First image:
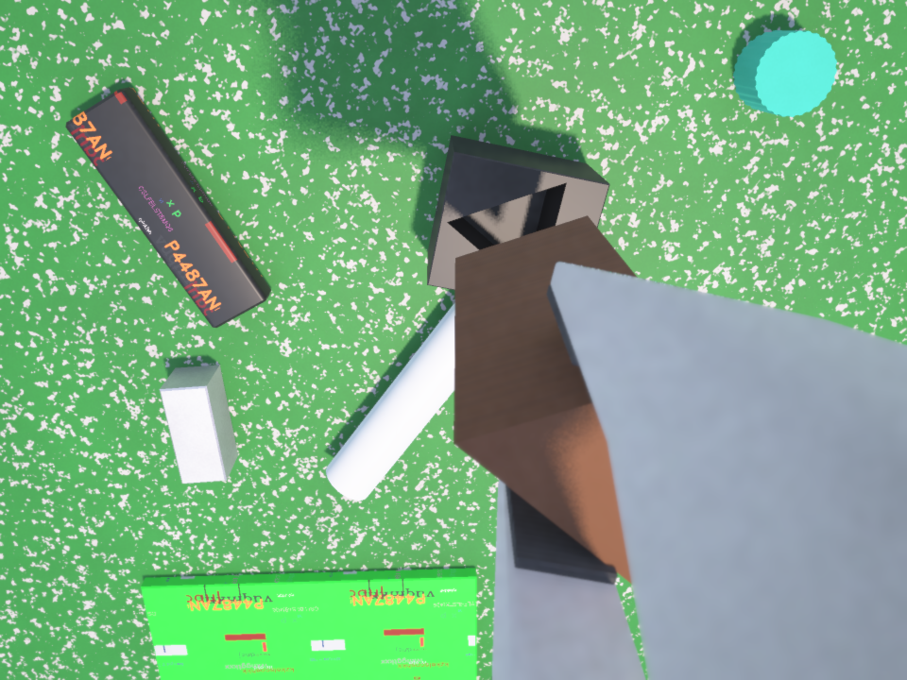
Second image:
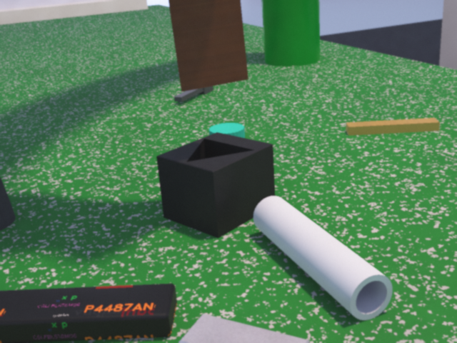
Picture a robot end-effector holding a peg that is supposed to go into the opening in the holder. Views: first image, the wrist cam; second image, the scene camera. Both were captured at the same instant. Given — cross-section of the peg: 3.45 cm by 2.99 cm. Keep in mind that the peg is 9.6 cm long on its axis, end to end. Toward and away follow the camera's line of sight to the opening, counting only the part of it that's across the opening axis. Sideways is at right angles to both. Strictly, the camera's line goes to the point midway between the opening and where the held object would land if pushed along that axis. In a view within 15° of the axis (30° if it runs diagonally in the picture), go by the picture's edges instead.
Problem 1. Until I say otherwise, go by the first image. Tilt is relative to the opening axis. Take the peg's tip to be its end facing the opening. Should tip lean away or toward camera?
toward

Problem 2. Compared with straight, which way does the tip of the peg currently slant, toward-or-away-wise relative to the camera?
Away from the camera

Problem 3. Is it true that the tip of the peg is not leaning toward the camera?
Yes
